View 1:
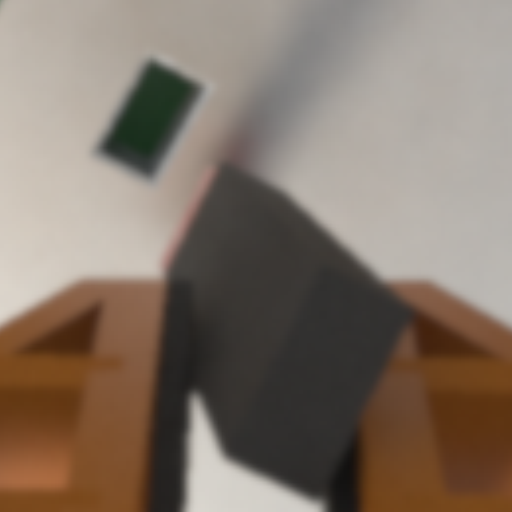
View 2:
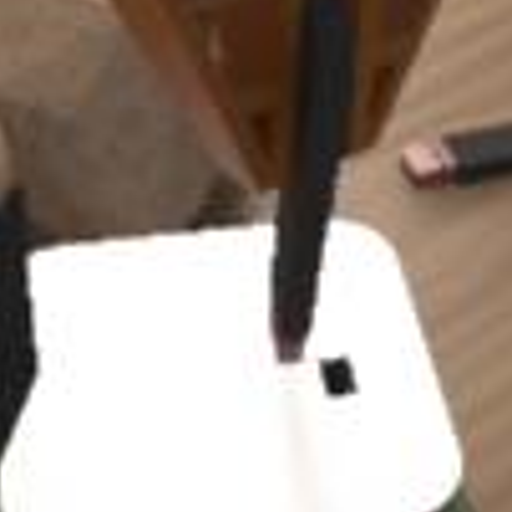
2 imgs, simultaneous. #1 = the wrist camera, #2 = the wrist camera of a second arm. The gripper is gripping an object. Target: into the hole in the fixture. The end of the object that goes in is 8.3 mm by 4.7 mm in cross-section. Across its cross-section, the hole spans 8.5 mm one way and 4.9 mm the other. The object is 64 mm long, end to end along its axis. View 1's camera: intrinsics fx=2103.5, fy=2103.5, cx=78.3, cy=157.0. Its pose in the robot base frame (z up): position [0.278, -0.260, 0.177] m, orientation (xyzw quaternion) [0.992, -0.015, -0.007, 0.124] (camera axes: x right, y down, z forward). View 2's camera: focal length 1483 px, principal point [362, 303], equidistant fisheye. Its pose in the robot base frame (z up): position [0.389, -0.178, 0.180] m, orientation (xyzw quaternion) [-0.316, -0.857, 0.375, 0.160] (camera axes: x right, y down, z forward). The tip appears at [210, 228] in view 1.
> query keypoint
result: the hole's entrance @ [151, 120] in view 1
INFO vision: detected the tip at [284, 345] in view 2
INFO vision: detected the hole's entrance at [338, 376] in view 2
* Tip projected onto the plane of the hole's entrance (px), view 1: [208, 216]
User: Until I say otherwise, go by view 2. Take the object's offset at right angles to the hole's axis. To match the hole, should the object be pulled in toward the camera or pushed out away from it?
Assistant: Pulled in
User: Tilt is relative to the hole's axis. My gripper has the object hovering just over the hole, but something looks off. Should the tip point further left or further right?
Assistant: Further right.
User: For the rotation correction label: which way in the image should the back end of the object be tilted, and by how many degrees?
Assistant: Left, 5°
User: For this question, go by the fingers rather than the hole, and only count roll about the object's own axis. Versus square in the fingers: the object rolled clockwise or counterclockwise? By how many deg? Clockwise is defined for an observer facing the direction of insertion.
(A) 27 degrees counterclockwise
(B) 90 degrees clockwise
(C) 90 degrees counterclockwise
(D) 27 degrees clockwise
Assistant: D
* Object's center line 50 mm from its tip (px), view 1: [284, 335]
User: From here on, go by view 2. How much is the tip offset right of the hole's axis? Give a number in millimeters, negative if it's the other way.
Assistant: -8.3
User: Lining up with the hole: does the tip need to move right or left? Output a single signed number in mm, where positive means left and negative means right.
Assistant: -8.3
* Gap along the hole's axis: 3.3 mm
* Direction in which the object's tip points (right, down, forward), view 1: [-0.02, -0.08, 1.00]
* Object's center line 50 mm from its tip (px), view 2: [318, 104]
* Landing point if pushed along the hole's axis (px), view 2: [284, 360]
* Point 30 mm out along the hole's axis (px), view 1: [162, 229]
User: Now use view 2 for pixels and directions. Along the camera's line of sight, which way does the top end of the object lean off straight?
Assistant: Toward the camera
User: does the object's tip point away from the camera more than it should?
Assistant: yes
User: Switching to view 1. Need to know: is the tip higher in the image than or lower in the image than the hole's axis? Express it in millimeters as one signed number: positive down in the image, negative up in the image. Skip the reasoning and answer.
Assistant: 7.7
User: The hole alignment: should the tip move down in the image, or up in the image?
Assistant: Up
